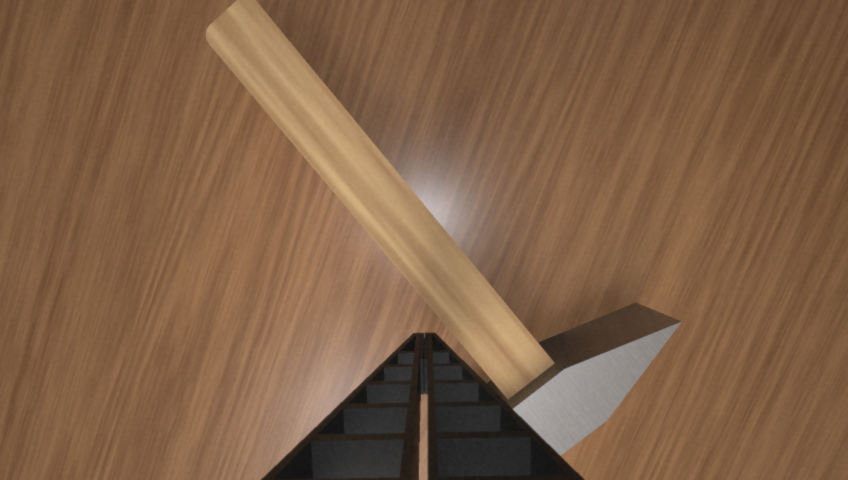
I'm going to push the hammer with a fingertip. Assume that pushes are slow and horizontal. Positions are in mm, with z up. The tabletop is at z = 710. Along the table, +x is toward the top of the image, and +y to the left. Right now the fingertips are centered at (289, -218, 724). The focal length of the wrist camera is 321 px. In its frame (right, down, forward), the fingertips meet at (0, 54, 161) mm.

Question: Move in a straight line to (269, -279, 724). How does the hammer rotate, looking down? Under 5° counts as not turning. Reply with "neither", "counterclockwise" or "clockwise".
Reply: clockwise
